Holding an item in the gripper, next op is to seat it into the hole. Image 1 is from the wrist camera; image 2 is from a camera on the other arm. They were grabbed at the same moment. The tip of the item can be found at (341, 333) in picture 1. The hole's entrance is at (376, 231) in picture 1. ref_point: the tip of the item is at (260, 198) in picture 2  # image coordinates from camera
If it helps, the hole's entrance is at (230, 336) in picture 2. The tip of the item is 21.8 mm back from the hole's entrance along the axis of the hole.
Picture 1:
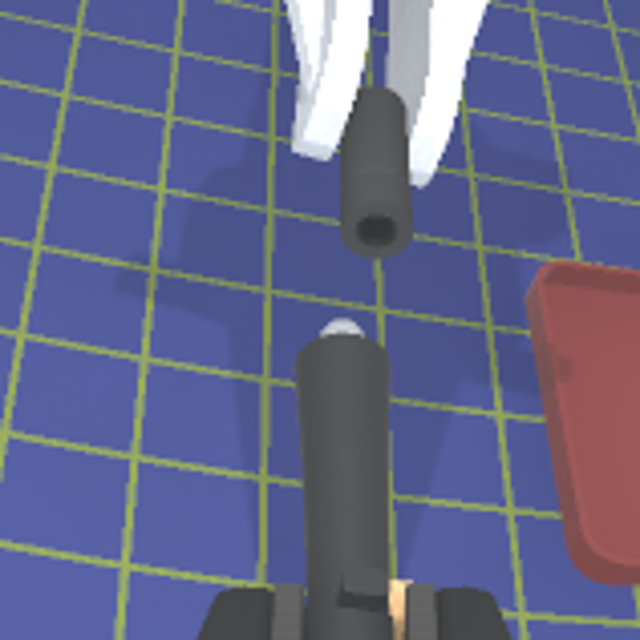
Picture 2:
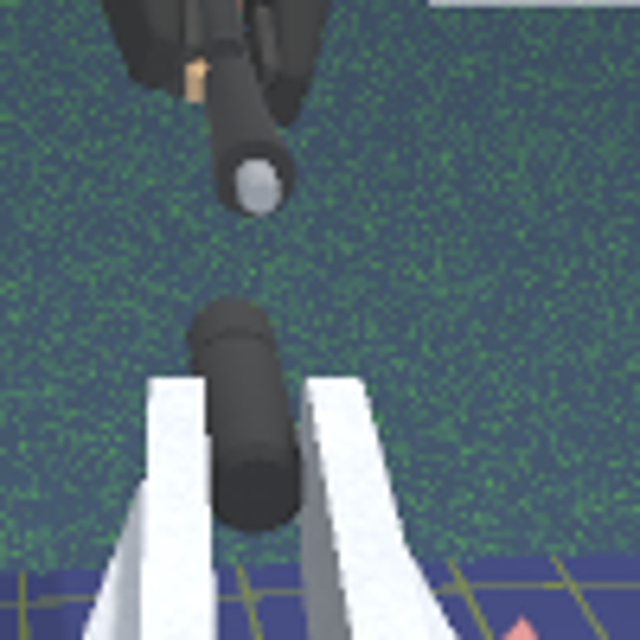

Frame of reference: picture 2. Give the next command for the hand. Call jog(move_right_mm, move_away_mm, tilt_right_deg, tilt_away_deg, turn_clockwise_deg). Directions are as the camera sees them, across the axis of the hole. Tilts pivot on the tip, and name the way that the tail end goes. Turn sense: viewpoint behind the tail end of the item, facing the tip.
jog(-5.6, 2.5, 1, 1, 0)
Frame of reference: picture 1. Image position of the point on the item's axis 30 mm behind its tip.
(348, 574)
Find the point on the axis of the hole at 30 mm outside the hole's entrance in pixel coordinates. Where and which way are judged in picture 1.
(381, 428)
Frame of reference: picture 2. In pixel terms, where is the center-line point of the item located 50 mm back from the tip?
(214, 36)
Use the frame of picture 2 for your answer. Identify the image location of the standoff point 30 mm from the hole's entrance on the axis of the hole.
(206, 197)
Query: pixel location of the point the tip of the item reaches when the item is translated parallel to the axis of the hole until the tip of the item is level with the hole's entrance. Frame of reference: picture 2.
(285, 300)
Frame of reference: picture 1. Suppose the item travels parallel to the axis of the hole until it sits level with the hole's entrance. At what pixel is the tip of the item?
(342, 196)
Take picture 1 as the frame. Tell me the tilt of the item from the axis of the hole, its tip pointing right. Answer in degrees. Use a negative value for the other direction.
-1.1
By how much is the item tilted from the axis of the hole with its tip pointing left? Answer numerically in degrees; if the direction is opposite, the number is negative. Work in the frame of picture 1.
1.1
